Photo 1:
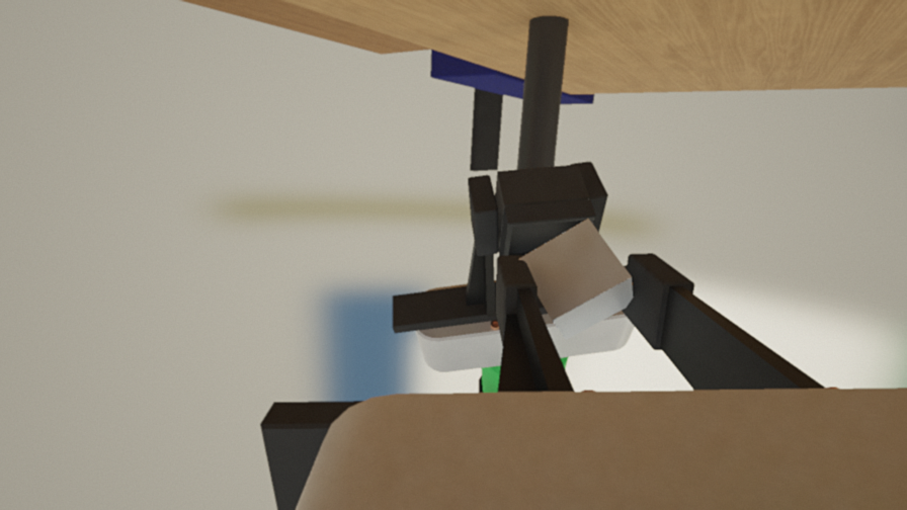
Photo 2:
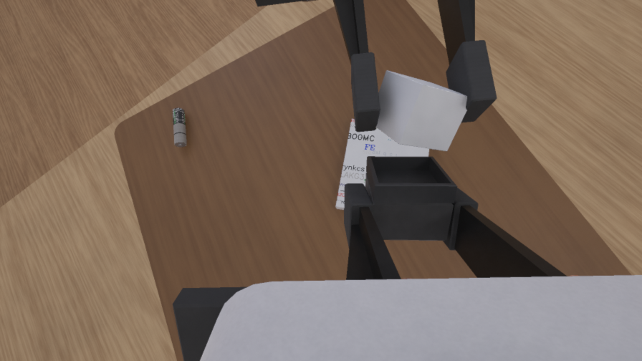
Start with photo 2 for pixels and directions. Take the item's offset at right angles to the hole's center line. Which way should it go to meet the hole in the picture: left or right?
Right
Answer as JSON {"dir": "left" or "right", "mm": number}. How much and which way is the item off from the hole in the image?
{"dir": "left", "mm": 1.7}
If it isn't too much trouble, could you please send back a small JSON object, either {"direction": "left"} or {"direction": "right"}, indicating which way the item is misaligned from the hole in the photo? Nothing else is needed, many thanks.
{"direction": "left"}
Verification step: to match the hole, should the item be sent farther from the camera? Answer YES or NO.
NO
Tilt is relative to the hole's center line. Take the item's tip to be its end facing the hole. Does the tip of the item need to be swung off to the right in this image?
Yes.
